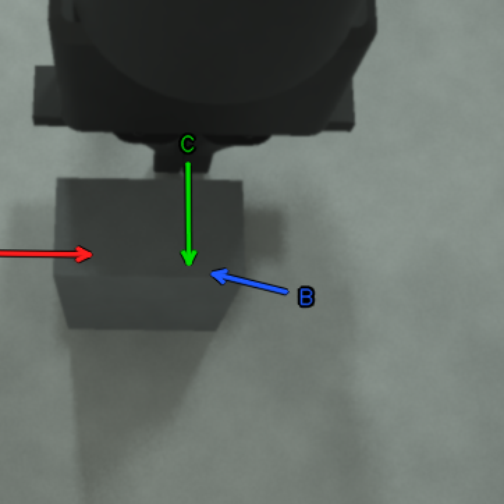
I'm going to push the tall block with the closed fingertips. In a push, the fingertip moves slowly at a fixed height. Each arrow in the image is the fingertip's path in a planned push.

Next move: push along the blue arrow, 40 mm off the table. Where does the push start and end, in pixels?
From (286, 291) to (213, 273)

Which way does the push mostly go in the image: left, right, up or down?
left

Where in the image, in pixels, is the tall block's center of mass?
(145, 263)

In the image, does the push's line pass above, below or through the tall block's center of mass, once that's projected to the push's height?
Through it

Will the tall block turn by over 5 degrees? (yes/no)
no
